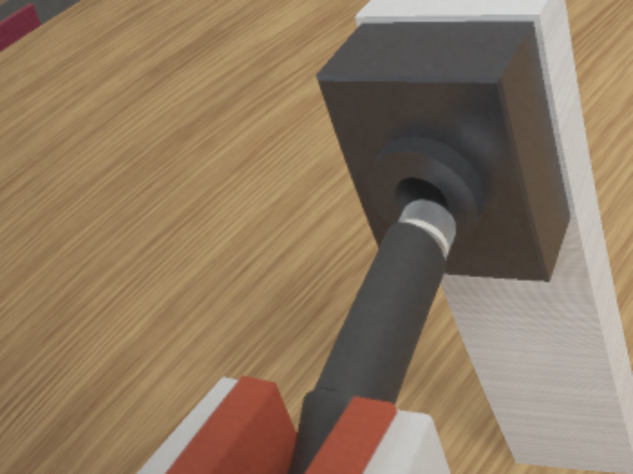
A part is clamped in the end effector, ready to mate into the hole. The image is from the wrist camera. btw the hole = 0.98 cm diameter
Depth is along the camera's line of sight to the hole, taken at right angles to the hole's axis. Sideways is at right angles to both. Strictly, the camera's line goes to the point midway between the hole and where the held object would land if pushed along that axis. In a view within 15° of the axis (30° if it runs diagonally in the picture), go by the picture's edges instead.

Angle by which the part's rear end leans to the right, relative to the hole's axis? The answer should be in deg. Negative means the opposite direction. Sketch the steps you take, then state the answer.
Tip at [430, 221]
30 mm back along its center line: [369, 361]
If it were straight, that would be at [362, 361]
The difference has a component of 6.7 px to the right
At about 7.12 px/mm, that's 6.7 / 7.12 = 0.9 mm
Its rear end leans asin(0.9 / 30) = 2° that way, so its tip points to the left
Answer: +2

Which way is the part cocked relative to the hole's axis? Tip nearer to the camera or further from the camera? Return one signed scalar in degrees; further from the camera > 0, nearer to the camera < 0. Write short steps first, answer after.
Tip at [430, 221]
30 mm back along its center line: [369, 361]
If it were straight, that would be at [362, 361]
The difference has a component of 2.8 px nearer to the camera
At about 3.52 px/mm, that's 2.8 / 3.52 = 0.8 mm
Its rear end leans asin(0.8 / 30) = 2° that way, so its tip points further from the camera
Answer: +2

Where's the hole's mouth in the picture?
[421, 200]

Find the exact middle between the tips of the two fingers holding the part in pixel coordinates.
[337, 447]

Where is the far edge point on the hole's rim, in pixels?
[412, 217]

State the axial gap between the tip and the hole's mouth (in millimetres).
2.7

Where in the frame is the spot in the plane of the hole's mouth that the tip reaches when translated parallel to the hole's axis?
[435, 210]
